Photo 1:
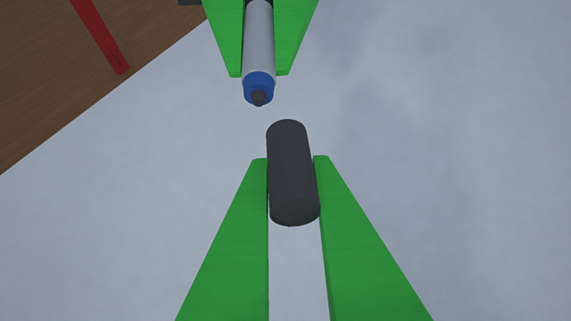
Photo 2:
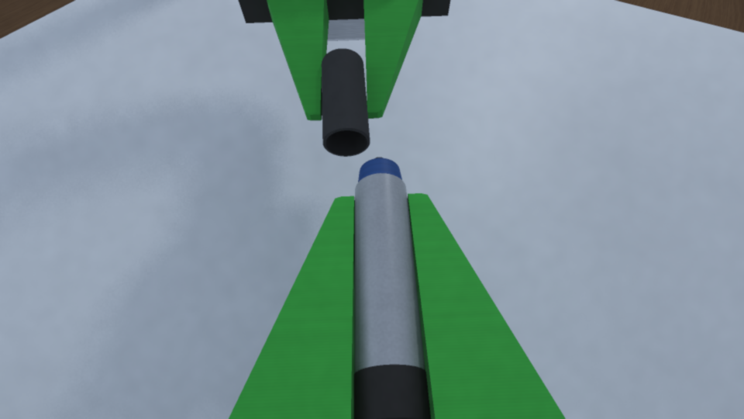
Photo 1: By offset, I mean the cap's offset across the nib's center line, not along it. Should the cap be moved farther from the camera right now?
No

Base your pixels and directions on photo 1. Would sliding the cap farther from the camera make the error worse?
Yes

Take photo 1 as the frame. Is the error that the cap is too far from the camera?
Yes

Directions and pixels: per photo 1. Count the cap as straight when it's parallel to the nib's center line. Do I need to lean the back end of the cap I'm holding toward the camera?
No.

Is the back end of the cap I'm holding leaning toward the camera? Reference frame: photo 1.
Yes.

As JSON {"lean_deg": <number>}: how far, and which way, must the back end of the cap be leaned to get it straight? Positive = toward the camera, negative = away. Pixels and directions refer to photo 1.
{"lean_deg": -11}

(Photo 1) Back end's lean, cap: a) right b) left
a

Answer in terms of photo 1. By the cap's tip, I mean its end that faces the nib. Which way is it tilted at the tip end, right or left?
left

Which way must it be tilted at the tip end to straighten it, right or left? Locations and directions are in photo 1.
right

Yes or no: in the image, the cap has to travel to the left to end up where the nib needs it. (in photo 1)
Yes
